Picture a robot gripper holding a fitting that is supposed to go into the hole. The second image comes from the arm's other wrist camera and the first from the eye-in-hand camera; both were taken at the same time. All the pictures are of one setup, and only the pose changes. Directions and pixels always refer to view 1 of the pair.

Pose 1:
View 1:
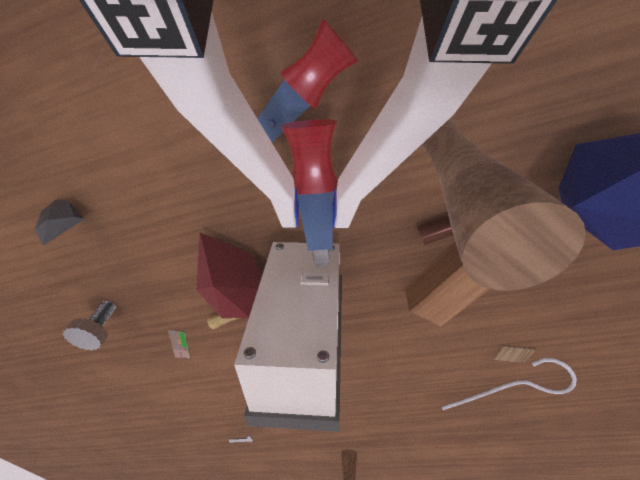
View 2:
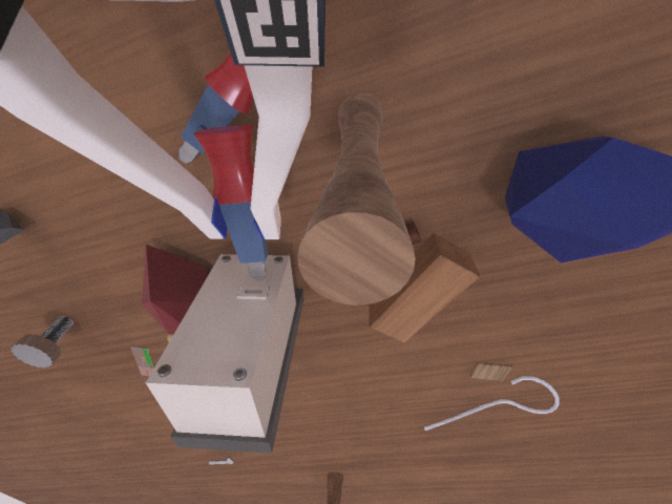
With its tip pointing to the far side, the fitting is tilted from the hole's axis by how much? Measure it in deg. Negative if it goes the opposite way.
-6.0
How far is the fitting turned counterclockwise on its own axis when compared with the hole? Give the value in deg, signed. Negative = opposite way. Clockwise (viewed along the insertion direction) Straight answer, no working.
4.2
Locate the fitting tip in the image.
(322, 266)
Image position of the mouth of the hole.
(315, 277)
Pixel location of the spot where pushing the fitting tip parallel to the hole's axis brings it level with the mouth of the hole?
(322, 275)
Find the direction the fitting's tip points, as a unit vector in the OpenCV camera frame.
[0.08, 0.86, 0.50]

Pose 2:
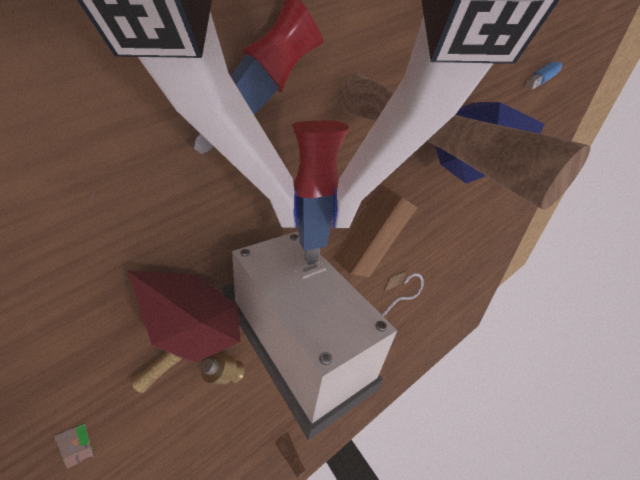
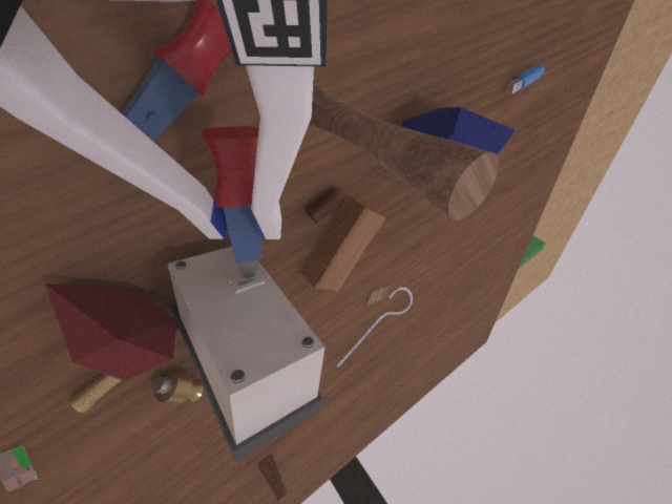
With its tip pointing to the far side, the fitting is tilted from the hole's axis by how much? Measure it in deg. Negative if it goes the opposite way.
-0.6
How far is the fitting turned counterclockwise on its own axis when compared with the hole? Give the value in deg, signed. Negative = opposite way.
-13.6
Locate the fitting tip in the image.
(311, 263)
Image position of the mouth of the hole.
(310, 267)
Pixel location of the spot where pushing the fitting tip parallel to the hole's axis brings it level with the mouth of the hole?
(311, 264)
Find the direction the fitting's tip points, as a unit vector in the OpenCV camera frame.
[-0.07, 0.81, 0.59]

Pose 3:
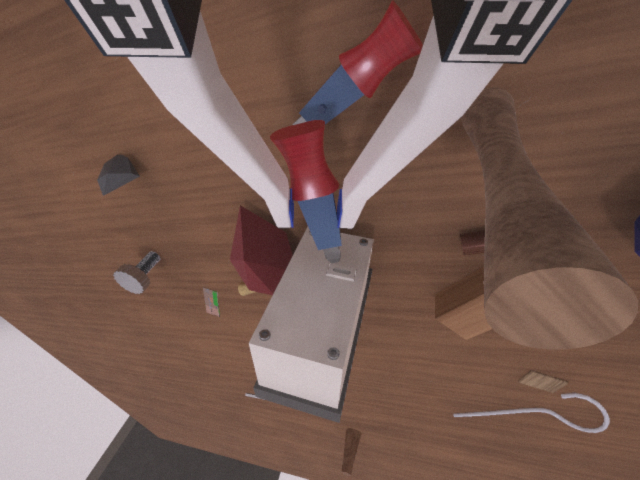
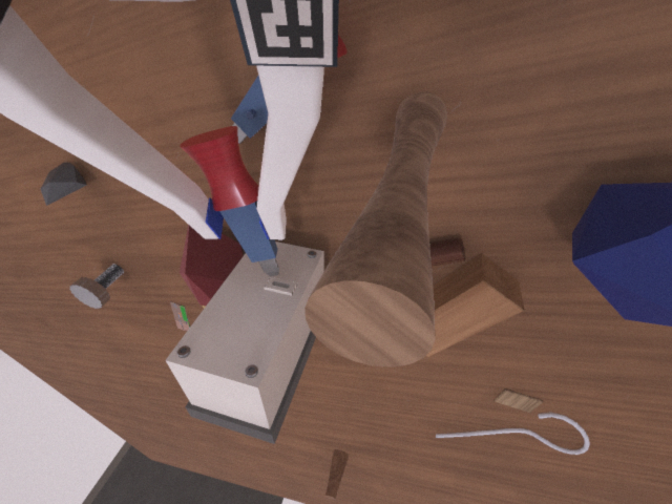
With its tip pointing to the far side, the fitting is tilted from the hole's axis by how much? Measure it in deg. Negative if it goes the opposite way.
-2.6
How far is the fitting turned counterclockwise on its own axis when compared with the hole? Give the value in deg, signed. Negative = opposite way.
16.1
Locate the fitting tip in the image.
(334, 262)
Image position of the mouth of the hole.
(341, 271)
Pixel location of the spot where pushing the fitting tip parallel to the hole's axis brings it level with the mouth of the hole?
(334, 266)
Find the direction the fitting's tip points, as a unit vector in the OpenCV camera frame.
[0.24, 0.78, 0.58]
